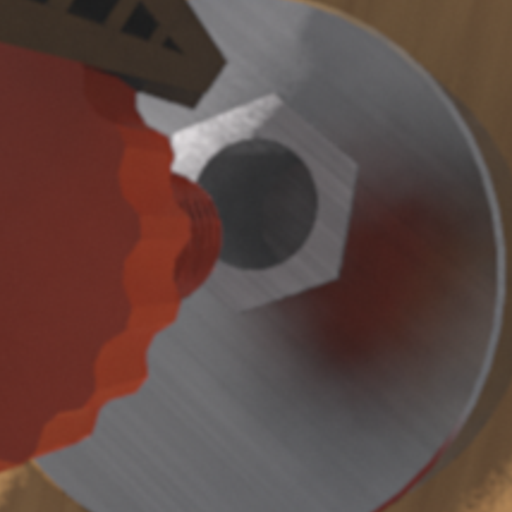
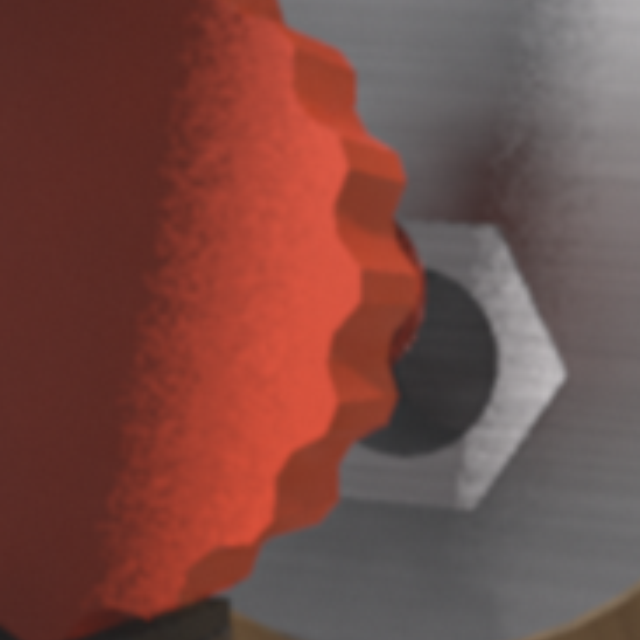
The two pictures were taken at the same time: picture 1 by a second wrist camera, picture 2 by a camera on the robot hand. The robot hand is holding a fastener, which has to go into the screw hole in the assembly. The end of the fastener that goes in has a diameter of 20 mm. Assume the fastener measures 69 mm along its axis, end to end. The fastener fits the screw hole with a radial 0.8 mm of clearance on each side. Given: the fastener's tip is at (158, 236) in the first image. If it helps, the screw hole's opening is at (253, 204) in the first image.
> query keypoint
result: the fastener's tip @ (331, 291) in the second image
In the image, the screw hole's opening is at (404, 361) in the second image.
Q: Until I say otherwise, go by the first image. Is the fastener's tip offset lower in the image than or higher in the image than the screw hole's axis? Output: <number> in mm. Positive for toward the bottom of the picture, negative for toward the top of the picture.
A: 7.2

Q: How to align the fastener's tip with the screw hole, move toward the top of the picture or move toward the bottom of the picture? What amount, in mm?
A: 7.2 mm up

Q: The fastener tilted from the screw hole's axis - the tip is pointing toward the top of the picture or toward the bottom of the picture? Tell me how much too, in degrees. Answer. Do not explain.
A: 2.3° up

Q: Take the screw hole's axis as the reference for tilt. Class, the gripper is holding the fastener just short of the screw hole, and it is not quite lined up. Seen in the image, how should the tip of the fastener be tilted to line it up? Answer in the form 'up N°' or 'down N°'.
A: down 2.3°

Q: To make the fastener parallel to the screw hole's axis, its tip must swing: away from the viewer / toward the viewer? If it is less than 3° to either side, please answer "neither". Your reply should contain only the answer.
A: neither

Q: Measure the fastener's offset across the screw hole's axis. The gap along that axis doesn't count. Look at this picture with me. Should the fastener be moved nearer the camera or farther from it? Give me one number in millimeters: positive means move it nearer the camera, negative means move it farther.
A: +3.5 mm

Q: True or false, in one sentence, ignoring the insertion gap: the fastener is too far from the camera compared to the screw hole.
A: True, it is too far from the camera.

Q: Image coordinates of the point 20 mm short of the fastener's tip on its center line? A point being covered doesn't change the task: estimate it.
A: (103, 237)

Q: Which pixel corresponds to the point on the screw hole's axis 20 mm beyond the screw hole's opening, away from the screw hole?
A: (212, 195)

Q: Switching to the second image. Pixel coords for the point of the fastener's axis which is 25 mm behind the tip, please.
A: (240, 285)

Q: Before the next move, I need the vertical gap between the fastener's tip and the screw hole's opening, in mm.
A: 30.1

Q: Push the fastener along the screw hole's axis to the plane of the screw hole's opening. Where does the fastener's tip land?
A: (403, 289)

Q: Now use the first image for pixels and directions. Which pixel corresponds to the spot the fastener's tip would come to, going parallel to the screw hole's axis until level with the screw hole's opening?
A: (226, 244)
